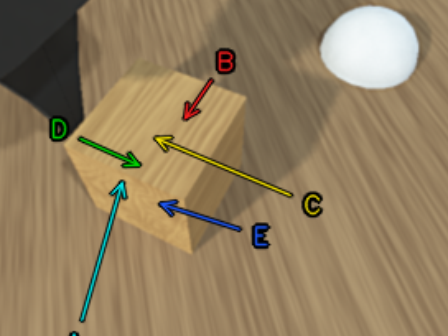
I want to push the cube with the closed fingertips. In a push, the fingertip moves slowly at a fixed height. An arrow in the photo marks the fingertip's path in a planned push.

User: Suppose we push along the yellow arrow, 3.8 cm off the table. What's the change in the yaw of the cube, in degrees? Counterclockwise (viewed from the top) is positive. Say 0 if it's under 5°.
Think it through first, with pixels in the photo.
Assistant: The push goes from (290, 195) to (156, 138).
In the photo, it goes mostly left.
The center of mass is at (165, 156). Projected to the push's height, it's at (162, 141).
The push's line passes through the center of mass.
Pushing left, through the center of mass, slides it with almost no turn.
Answer: 0
